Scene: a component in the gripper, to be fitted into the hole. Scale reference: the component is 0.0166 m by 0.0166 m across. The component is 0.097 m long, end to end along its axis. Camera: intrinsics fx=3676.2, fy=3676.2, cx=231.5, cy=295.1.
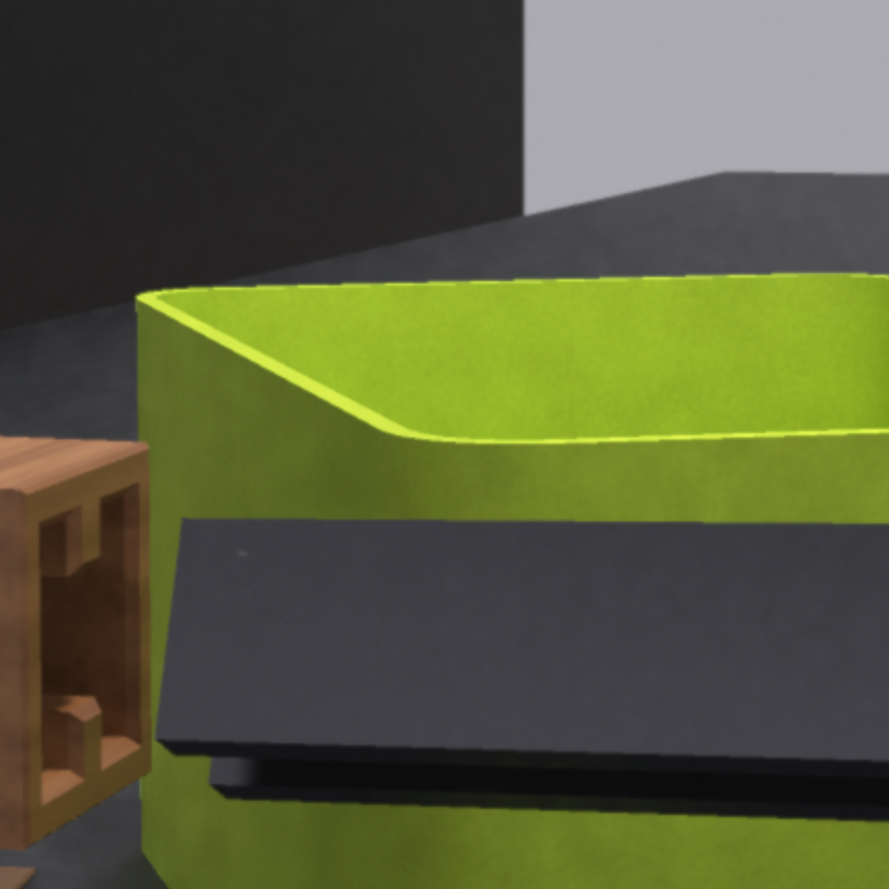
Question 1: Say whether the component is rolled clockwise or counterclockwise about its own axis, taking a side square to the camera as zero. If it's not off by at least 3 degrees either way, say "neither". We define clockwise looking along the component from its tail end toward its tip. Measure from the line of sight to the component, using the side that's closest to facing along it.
clockwise

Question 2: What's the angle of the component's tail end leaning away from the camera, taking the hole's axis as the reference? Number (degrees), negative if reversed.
-0.6

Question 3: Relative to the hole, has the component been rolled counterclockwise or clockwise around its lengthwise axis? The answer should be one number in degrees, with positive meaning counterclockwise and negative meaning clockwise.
-27.4

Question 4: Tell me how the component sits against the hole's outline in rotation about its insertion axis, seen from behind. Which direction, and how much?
Clockwise, 27.4 degrees

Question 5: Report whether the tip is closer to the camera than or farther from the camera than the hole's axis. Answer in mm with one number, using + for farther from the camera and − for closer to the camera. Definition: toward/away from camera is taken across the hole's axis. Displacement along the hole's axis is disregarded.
-0.5

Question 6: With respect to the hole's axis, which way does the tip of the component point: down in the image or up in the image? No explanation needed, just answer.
down

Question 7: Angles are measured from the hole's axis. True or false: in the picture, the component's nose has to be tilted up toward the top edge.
True
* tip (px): [204, 660]
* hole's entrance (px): [92, 638]
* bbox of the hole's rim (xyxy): [44, 500, 136, 783]
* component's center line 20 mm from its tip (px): [465, 666]
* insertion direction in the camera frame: [-0.95, -0.02, 0.32]
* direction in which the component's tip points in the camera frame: [-0.94, 0.01, 0.33]
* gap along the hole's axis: 9.2 mm
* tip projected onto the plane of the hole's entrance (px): [88, 654]
